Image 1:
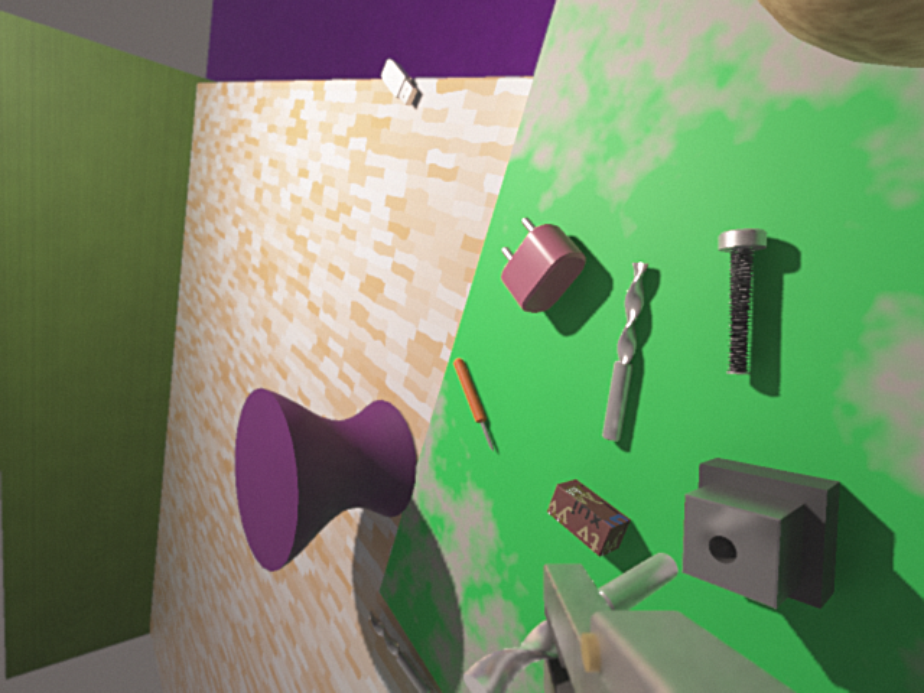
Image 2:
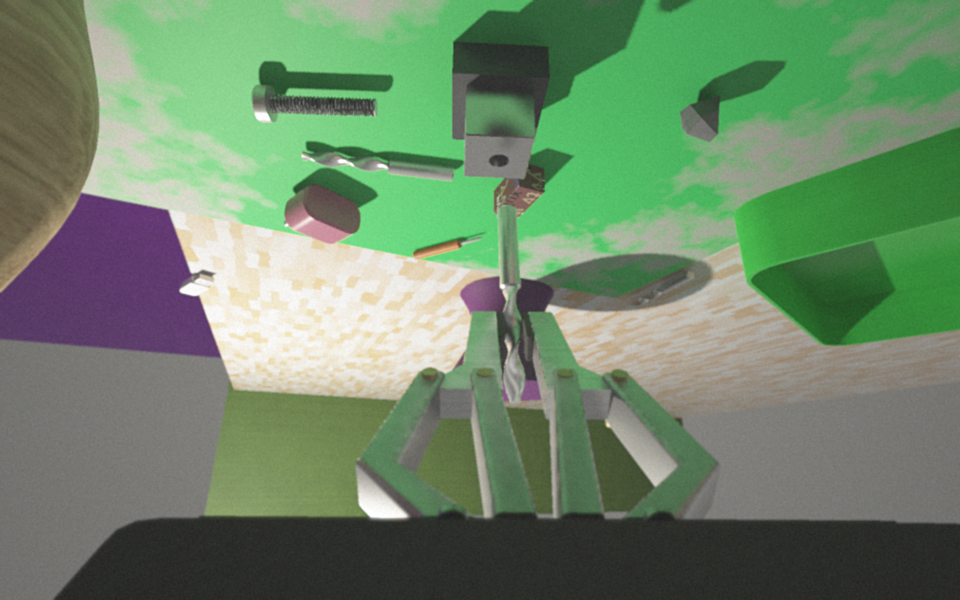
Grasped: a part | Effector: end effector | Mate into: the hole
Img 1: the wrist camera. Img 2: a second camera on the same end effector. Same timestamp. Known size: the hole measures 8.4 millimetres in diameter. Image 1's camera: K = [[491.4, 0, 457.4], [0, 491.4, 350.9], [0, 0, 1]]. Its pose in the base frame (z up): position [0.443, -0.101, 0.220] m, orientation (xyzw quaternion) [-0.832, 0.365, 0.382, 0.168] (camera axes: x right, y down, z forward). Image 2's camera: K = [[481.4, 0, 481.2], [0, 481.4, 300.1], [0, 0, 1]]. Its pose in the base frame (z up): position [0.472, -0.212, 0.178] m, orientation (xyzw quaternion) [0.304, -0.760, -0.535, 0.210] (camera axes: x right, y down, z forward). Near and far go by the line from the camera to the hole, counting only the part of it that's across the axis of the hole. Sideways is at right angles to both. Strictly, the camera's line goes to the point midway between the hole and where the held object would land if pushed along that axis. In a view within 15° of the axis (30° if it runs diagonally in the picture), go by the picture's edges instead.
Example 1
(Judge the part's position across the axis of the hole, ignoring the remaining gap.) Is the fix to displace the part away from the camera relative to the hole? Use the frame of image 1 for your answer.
No

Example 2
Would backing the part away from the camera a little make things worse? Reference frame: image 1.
Yes

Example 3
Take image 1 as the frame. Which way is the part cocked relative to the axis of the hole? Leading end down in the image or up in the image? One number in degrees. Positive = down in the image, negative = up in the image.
-1

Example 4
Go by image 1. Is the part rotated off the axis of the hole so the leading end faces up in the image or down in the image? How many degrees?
1° up

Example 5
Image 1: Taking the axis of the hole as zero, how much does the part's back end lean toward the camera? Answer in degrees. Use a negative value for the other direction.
-1

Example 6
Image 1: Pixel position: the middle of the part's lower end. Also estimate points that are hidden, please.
(666, 565)

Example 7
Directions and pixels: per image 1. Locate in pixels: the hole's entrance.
(722, 549)

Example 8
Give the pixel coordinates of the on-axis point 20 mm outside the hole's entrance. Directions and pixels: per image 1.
(693, 568)

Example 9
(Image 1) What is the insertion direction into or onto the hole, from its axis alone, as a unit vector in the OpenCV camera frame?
[0.76, 0.00, 0.65]

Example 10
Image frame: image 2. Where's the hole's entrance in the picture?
(499, 160)

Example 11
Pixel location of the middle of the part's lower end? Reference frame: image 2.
(506, 208)

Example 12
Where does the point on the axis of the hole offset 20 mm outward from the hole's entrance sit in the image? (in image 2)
(499, 203)

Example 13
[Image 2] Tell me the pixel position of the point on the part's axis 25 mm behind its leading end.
(509, 264)

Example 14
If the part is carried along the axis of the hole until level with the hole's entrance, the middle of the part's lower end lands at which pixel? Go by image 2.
(506, 175)

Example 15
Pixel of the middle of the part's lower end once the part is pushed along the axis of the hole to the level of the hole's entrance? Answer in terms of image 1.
(690, 551)

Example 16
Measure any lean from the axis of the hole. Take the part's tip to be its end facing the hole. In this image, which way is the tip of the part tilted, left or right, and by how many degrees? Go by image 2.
Left, 2 degrees

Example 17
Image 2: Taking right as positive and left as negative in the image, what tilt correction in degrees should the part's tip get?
2°
